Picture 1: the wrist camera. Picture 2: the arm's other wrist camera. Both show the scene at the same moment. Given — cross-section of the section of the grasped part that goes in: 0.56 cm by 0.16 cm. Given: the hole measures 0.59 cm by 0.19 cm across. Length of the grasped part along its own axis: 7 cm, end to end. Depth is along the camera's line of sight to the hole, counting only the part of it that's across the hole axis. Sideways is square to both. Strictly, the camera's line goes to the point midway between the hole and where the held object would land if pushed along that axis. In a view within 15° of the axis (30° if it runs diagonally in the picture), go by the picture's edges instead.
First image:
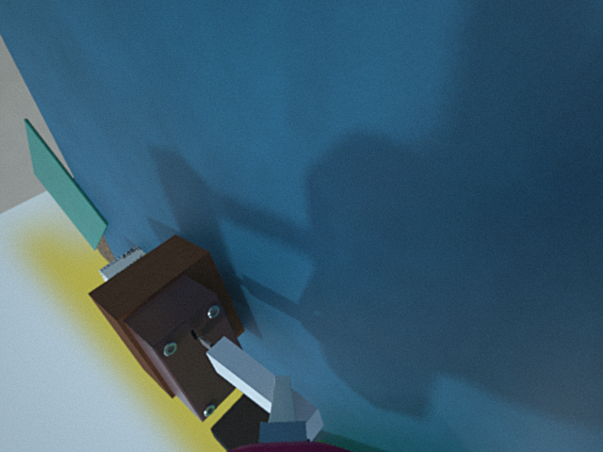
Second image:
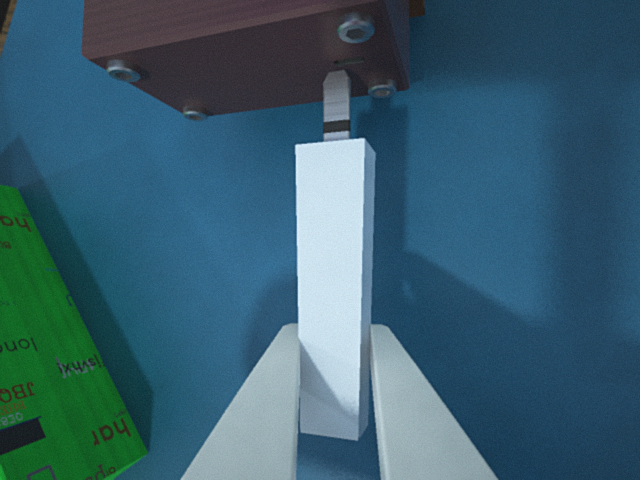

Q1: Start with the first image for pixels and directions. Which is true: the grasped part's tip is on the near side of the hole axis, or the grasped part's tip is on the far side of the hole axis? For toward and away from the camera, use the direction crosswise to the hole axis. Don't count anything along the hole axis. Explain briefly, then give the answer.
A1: The first image: tip at (200,338), hole at (194,334)
The second image: tip at (337,72), hole at (349,61)
Let g be the gap along the axis, d the offset away from the first image's camera, and s the offset downward in the first image
s ≈ -0.1 mm
In the first image it looks 3.1 mm out along the axis: 0.7 g + 0.72 d = 3.1
In the second image it looks -2.4 mm across the axis (right is positive): -0.86 d - 0.51 s = -2.4
Solving: g = 1.5 mm, d = 2.8 mm
Answer: far side
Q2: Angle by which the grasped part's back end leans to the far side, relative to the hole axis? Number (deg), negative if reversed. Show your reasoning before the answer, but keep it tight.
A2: Tip at (200,338)
50 mm back along its center line: (273,395)
If it were straight, that would be at (273,395)
The difference has a component of 0.1 px to the far side
At about 1.44 px/mm, that's 0.1 / 1.44 = 0.1 mm
Its back end leans asin(0.1 / 50) = 0° that way
Answer: 0
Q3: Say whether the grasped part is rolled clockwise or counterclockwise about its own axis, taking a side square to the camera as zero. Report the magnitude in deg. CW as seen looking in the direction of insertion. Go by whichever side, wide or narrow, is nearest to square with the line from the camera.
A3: 16° clockwise
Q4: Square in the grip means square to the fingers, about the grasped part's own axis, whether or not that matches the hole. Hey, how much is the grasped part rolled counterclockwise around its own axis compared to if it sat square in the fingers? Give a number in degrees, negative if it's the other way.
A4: 19
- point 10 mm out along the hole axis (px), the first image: (207,344)
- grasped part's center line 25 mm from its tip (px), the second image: (336,193)
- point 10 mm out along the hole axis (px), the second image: (349,110)
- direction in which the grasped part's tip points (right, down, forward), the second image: [0.01, -1.00, 0.08]
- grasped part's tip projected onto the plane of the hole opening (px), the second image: (337,65)
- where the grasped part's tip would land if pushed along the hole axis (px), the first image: (198,337)
